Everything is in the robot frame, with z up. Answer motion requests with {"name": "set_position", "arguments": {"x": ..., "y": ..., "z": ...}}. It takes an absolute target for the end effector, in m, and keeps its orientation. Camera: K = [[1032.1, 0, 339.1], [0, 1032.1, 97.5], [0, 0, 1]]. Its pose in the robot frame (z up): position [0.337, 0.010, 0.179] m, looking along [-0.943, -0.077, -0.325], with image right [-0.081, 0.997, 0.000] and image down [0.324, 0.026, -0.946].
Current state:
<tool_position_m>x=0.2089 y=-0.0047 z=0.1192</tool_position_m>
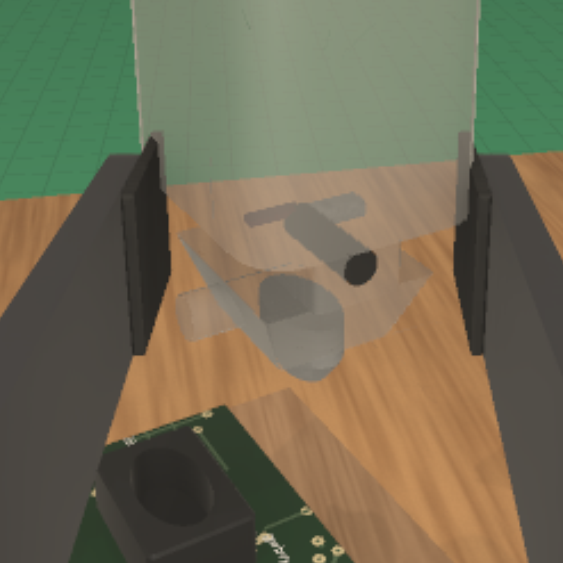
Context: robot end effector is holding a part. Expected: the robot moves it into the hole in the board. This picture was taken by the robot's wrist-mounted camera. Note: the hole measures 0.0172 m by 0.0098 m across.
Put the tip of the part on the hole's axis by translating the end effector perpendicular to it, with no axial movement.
{"name": "set_position", "arguments": {"x": 0.2211, "y": -0.0211, "z": 0.1192}}
